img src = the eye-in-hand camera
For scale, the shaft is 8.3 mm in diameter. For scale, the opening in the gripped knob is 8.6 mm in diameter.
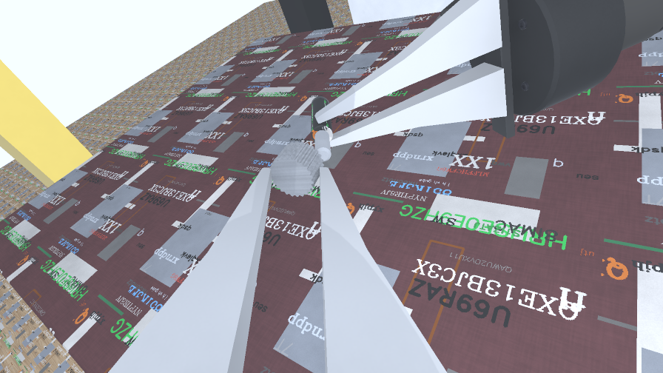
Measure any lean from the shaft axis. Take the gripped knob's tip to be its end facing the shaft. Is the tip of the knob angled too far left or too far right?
Too far right
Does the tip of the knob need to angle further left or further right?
Further left
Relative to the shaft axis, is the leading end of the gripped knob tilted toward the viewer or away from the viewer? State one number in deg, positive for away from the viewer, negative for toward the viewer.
-6
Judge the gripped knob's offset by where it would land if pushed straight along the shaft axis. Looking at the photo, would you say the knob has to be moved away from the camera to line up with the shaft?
Yes
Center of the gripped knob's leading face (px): [302, 160]
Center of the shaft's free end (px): [323, 155]
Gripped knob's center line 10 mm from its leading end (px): [295, 172]
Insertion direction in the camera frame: [-0.05, -0.55, 0.84]
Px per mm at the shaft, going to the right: 2.0
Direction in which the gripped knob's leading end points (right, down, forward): [0.30, -0.59, 0.75]
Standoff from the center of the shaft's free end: 7.3 mm
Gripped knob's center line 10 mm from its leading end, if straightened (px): [302, 171]
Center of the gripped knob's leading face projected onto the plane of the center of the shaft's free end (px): [303, 153]
